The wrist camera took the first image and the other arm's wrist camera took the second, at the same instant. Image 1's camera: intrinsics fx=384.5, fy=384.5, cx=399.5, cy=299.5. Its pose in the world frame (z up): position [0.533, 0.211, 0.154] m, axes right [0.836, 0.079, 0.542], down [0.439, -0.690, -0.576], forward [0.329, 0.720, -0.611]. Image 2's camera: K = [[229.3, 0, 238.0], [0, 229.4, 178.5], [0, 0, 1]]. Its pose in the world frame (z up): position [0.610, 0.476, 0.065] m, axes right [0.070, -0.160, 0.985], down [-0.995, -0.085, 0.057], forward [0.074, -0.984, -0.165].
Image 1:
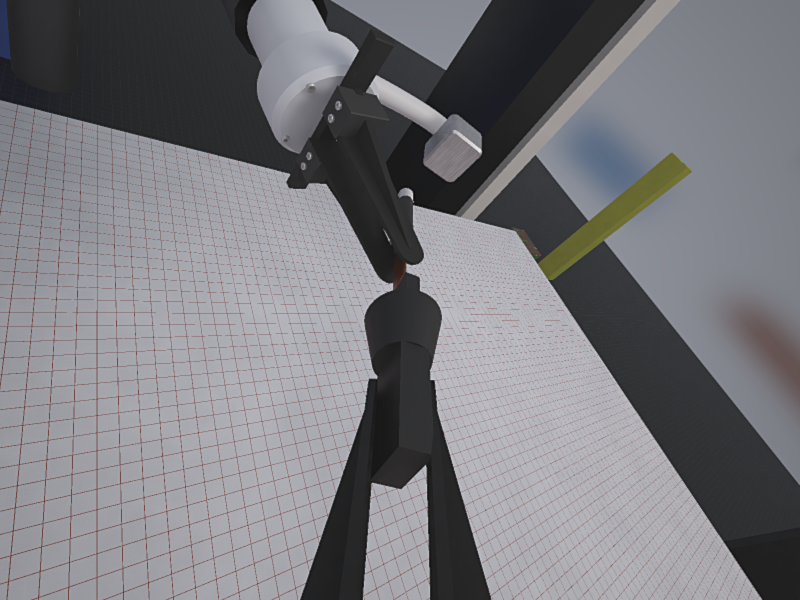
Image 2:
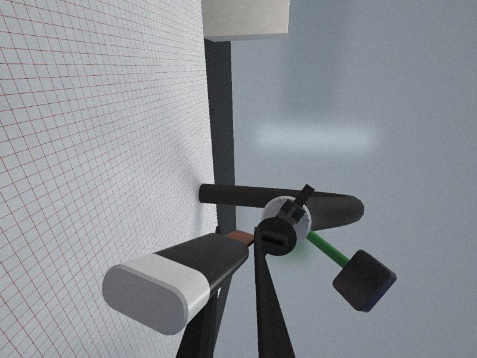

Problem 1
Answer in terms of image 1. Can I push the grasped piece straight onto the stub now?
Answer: No. Move the grasped piece 2 mm left and 13 mm away from the camera. Then slide it straight on.
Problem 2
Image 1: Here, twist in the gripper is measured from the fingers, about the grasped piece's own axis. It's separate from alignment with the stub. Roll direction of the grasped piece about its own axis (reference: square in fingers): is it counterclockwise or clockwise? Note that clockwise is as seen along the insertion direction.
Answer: clockwise
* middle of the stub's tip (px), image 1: (399, 285)
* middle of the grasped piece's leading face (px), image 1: (403, 290)
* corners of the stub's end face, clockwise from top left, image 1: (402, 274), (407, 275), (396, 297), (391, 295)
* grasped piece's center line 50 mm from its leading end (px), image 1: (401, 394)
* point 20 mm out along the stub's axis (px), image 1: (398, 314)
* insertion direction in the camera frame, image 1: [0.02, -0.62, 0.78]
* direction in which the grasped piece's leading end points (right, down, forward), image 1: [0.02, -0.63, 0.77]
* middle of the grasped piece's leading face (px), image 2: (272, 240)
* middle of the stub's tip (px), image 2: (247, 234)
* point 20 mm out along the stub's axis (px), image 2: (254, 230)
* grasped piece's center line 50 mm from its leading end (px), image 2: (279, 230)
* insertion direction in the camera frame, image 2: [-0.27, -0.09, -0.96]
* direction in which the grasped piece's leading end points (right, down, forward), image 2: [-0.26, -0.08, -0.96]
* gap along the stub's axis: 21 mm
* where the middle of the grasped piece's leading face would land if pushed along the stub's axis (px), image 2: (267, 247)
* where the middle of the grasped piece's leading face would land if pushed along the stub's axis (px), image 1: (404, 261)
